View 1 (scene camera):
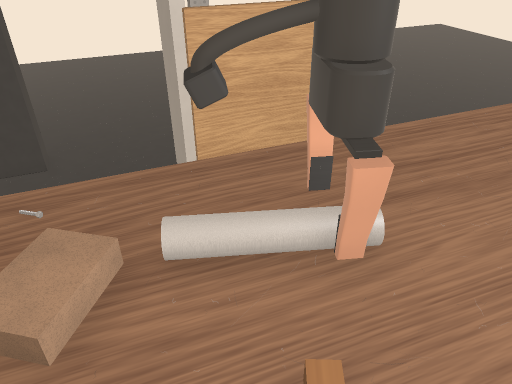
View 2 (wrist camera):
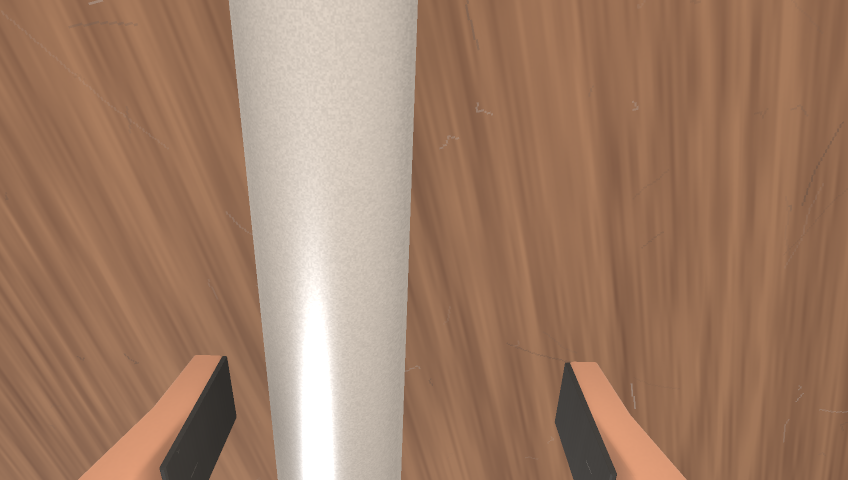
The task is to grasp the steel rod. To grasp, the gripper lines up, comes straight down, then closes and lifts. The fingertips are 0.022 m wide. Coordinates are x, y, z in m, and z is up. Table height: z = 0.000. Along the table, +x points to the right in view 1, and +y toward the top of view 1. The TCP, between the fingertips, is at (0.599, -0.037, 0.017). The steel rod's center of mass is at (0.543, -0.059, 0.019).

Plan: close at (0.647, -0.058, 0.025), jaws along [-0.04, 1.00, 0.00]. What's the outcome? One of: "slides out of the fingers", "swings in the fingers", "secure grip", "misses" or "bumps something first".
slides out of the fingers
